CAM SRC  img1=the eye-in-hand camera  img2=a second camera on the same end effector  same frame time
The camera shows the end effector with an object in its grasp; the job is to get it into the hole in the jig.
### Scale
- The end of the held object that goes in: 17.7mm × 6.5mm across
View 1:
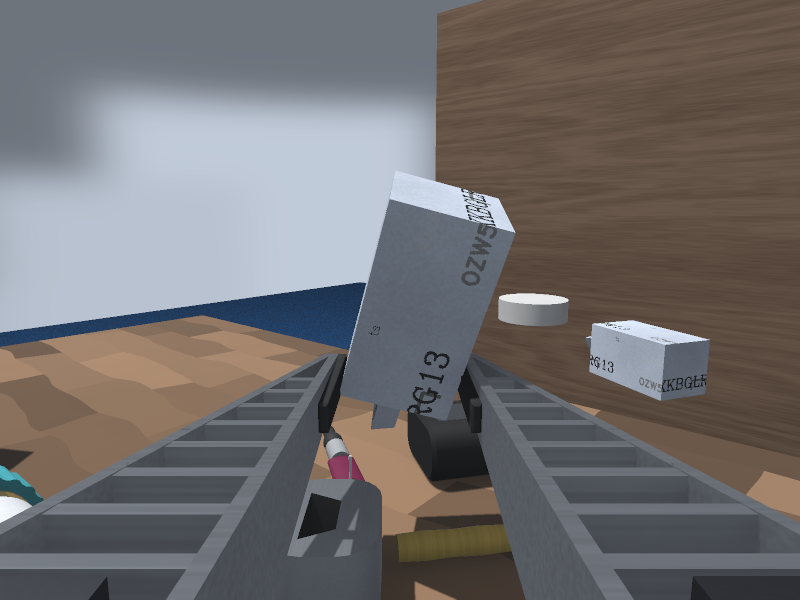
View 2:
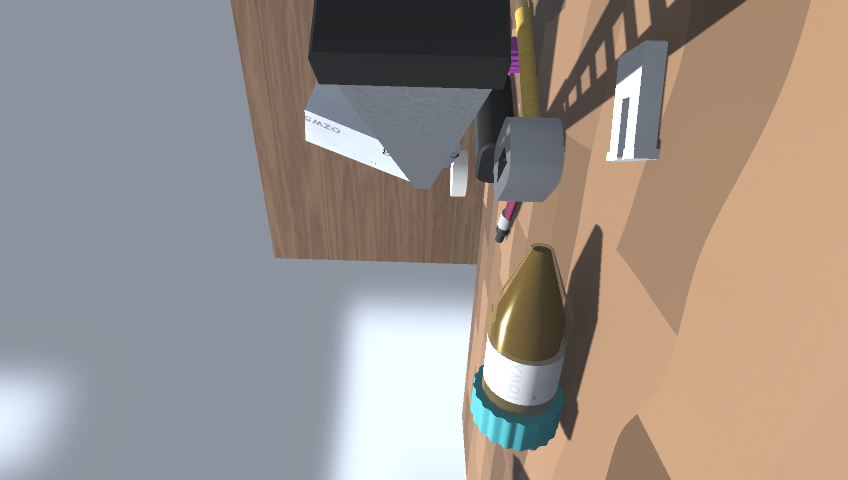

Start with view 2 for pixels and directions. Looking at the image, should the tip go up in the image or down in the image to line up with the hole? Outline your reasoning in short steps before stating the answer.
Tip at [455, 155], hole at [501, 163]
Gap along the axis ≈ 16.0 mm
Pushed straight in, it lands at [490, 156]
Its miss has a component of 6.7 px up in the image
Scale that way ≈ 2.46 px/mm
Offset = 6.7 / 2.46 = 2.7 mm
So: Down
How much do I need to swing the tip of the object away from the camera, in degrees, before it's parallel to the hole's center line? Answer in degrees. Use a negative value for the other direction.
-9
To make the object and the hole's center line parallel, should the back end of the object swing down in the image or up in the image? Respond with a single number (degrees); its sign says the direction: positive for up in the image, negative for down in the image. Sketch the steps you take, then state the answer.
Tip at [455, 155]
50 mm back along its center line: [348, 111]
If it were straight, that would be at [344, 152]
The difference has a component of 40.3 px up in the image
At about 2.35 px/mm, that's 40.3 / 2.35 = 17.1 mm
Its back end leans asin(17.1 / 50) = 20° that way, so its tip points down in the image
So: -20
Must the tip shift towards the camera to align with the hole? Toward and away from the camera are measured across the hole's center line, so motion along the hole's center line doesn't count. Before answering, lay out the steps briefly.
View 2: tip at [455, 155], hole at [501, 163]
View 1: tip at [384, 413], hole at [321, 514]
Let g be the gap along the axis, d the offset away from view 2's camera, and s the offset downward in view 2
s ≈ -2.7 mm
In view 2 it looks 20.7 mm out along the axis: 0.99 g + 0.17 d = 20.7
In view 1 it looks 18.2 mm across the axis (right is positive): 0.55 d - 0.84 s = 18.2
Solving: g = 15.9 mm, d = 29.0 mm
So: Yes
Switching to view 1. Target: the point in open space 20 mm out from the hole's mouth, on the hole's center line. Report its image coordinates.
[319, 436]
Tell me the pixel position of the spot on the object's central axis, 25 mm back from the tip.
[406, 338]
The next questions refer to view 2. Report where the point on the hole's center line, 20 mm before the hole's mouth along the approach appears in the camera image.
[449, 162]
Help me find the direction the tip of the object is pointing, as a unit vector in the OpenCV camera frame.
[0.92, 0.34, 0.20]
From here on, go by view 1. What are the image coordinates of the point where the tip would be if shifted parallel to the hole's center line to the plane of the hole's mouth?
[384, 465]
